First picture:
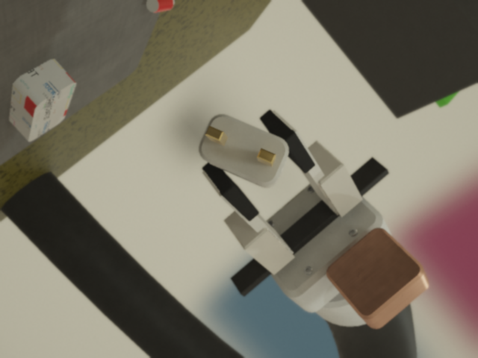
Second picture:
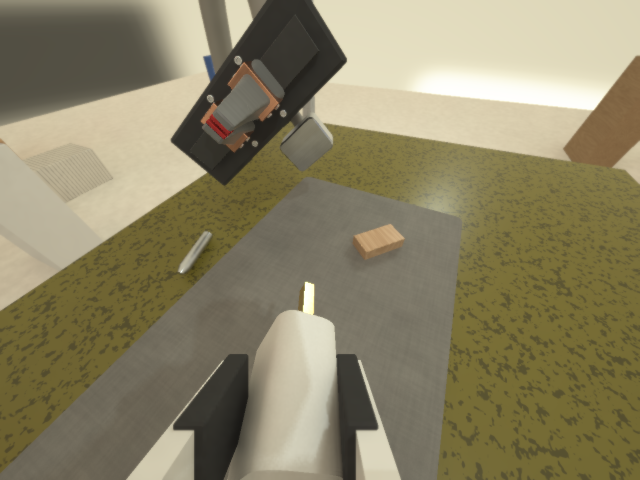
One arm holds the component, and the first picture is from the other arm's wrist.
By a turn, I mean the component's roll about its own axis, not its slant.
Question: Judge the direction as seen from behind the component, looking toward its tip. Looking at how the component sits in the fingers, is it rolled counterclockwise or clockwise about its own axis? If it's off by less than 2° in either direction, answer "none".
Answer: clockwise
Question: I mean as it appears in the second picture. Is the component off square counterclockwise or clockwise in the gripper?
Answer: clockwise
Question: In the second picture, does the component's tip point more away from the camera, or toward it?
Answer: away
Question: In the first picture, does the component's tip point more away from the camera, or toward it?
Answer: toward
